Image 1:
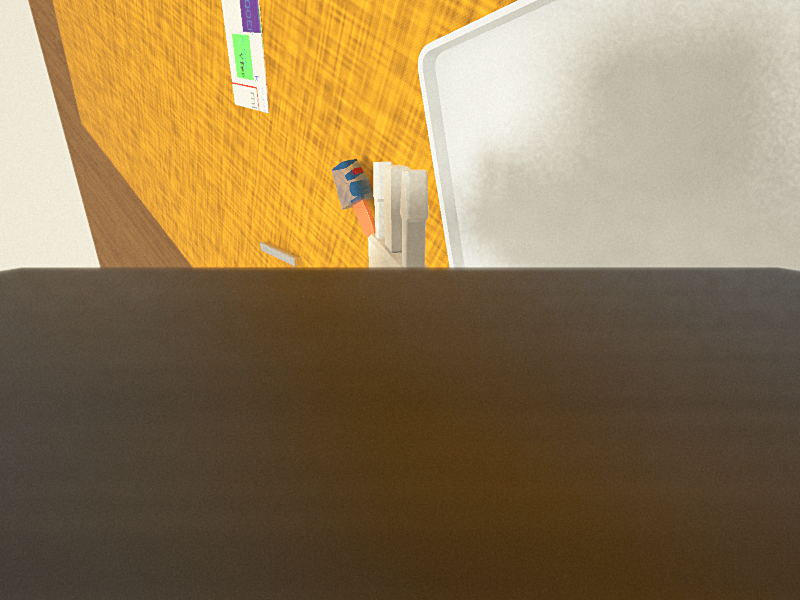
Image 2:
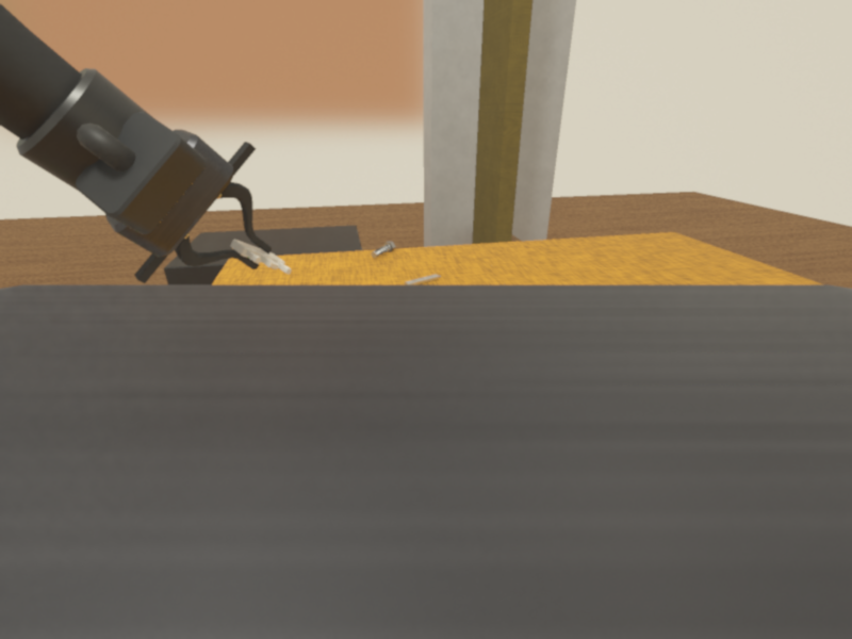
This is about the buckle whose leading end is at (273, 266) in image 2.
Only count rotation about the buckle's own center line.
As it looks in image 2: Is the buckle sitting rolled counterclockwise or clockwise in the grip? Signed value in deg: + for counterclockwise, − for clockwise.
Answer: +15
